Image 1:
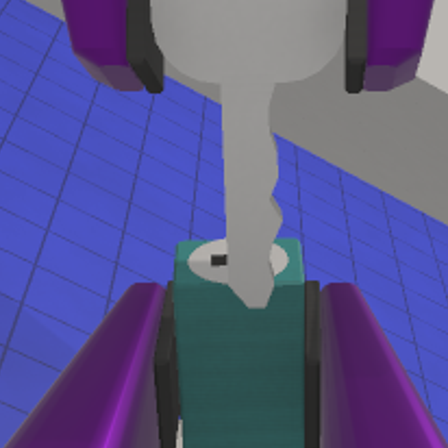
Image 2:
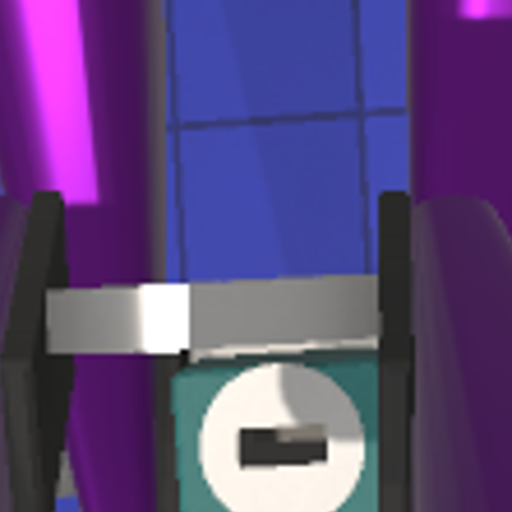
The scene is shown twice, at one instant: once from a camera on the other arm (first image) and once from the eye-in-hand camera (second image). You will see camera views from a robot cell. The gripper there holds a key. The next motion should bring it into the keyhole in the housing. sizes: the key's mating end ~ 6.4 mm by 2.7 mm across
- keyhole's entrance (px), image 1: [238, 260]
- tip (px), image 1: [256, 301]
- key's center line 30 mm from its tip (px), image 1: [250, 52]
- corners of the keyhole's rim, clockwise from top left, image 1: [211, 255], [264, 253], [265, 264], [211, 266]
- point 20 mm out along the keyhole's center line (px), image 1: [233, 107]
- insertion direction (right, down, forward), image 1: [0.00, 0.87, 0.49]
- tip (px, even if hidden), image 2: [244, 302]
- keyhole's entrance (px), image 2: [282, 446]
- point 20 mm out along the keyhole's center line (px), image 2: [273, 467]
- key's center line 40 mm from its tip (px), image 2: [213, 313]
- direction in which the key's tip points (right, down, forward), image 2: [0.00, -0.02, 1.00]
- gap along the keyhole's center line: 0.0002 m
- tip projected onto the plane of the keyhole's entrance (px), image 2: [244, 302]
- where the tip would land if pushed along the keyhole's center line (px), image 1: [257, 303]
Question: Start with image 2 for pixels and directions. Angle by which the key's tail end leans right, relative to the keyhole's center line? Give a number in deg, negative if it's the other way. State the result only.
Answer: 0
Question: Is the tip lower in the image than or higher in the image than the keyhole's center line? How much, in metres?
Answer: higher, 0.0107 m
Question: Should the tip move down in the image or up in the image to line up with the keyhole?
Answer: down
